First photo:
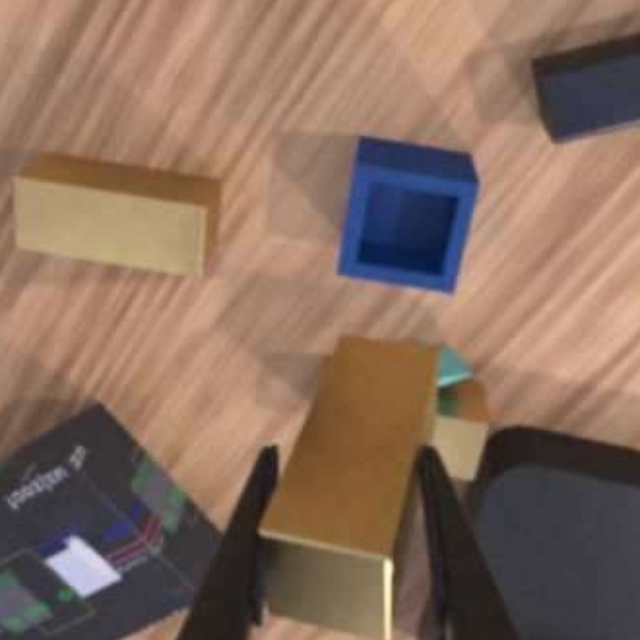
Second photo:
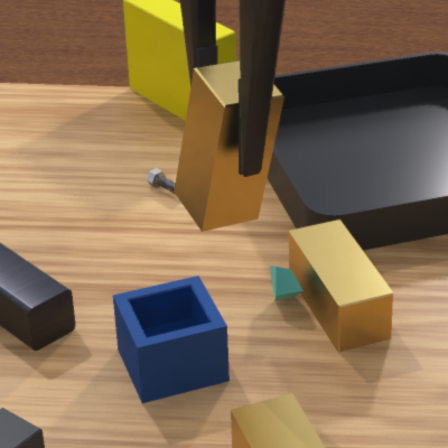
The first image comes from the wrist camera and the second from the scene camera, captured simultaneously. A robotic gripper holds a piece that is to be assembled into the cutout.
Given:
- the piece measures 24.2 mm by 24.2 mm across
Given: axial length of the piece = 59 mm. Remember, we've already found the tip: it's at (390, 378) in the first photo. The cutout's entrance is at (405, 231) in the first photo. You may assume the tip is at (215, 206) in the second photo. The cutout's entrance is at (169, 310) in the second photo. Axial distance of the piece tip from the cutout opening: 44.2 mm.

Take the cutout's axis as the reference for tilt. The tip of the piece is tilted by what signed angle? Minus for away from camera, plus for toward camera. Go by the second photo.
-7°
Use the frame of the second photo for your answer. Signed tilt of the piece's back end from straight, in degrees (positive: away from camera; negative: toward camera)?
-7°
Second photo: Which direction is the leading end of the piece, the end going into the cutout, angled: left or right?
left
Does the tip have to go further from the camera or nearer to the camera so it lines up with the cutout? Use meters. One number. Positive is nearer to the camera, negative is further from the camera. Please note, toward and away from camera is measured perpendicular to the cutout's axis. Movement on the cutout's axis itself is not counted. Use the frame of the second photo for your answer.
0.0053
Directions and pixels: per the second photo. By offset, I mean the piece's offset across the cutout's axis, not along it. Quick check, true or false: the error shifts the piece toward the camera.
False
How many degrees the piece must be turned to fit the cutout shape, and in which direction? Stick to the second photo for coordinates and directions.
9° clockwise
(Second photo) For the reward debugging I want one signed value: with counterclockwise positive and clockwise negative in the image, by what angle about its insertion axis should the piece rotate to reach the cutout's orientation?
-9°
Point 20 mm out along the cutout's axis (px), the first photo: (406, 261)
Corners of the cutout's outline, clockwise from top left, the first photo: (369, 183), (458, 198), (440, 276), (355, 262)
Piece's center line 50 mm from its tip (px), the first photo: (337, 547)
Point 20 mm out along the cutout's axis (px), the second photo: (166, 269)
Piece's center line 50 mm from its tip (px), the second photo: (235, 101)
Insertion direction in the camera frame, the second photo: [-0.02, 0.84, 0.54]
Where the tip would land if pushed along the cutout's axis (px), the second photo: (219, 299)
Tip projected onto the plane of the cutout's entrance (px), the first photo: (392, 292)
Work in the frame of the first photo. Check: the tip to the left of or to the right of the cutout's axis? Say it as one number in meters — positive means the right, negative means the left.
-0.0040
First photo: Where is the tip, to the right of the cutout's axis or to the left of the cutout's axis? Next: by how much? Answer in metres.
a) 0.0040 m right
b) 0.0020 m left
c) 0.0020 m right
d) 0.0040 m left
d
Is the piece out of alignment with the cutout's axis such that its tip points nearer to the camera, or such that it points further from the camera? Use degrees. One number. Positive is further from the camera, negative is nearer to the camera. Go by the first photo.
-6
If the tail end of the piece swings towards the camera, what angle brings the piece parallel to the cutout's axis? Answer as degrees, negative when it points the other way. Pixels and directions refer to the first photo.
6
